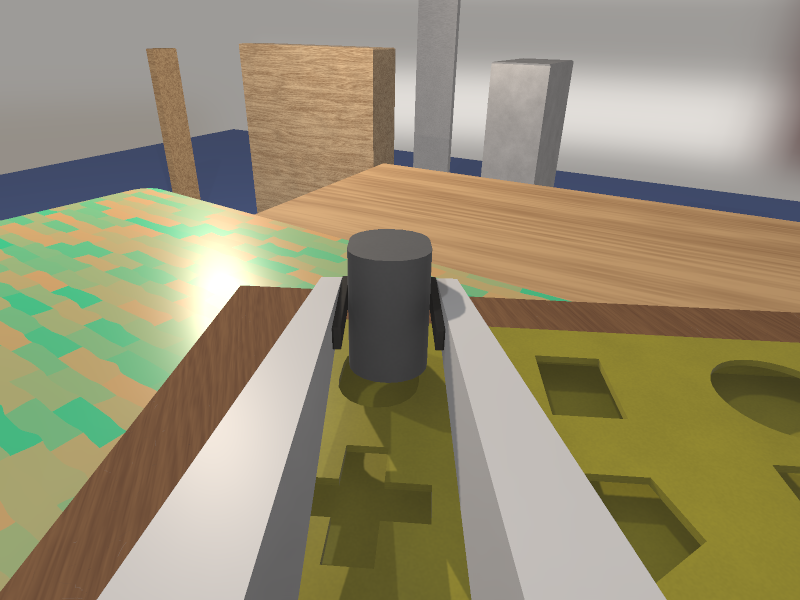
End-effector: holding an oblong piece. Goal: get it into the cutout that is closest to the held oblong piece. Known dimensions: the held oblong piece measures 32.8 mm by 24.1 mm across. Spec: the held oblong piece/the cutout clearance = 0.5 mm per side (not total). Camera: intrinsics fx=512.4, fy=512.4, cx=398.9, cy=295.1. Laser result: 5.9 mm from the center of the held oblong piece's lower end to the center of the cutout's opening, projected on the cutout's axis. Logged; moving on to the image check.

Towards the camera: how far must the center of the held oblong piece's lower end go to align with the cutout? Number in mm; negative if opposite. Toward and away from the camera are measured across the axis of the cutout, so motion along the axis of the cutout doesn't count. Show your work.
Lower end at (388, 355), cutout at (380, 373)
Gap along the axis ≈ 5.9 mm
Pushed straight in, it lands at (388, 370)
Its miss has a component of 2.7 px farther from the camera
Scale that way ≈ 1.84 px/mm
Offset = 2.7 / 1.84 = 1.5 mm
Answer: 1.5
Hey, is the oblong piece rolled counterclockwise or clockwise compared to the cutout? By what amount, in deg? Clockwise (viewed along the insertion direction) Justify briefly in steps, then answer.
Across its lower end, its midline runs from (350, 354) to (426, 355)
Matched to the cutout, that would run from (350, 353) to (426, 357)
So it's rolled about 5° counterclockwise
Answer: counterclockwise, 5 degrees
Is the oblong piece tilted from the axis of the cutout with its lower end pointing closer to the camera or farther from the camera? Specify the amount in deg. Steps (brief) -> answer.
If it were straight, the oblong piece would be seen about 56° from end-on
It's seen about 61° from end-on
Its tail end leans 61 - 56 = 5° farther from the camera, so its lower end points closer to the camera
Answer: closer, 5 degrees
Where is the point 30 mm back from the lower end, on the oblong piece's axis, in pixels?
(389, 265)
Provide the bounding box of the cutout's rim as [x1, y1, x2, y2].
[338, 344, 419, 407]
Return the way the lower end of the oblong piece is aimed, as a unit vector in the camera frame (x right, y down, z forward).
[-0.02, 0.93, 0.38]
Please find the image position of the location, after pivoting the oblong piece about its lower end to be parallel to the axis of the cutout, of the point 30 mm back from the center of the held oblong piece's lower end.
(389, 269)
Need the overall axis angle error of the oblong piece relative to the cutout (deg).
5 degrees
